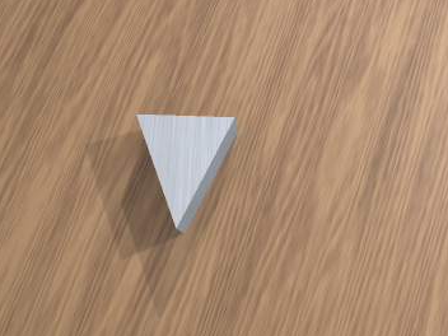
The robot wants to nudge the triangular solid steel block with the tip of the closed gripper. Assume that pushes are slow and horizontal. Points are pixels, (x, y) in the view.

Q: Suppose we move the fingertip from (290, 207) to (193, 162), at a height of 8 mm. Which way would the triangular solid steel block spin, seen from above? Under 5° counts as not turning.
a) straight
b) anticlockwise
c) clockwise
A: a
